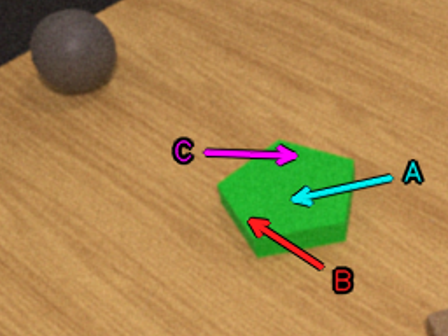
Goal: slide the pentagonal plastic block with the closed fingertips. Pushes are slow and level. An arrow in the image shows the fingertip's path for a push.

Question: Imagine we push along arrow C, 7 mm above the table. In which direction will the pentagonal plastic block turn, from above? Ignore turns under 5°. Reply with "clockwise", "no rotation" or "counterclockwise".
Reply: clockwise
